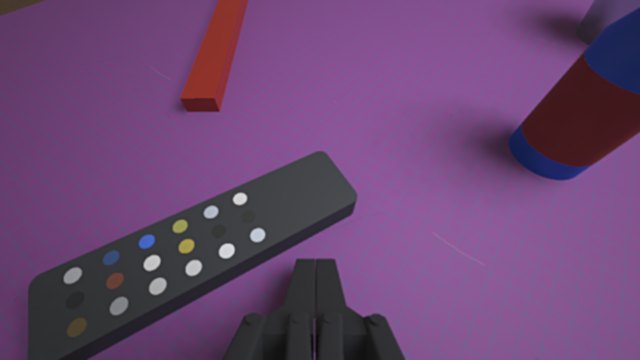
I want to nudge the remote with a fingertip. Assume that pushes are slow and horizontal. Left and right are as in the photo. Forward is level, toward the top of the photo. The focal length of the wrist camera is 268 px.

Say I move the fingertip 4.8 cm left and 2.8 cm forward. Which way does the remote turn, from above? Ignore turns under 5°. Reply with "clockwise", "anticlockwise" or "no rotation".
anticlockwise
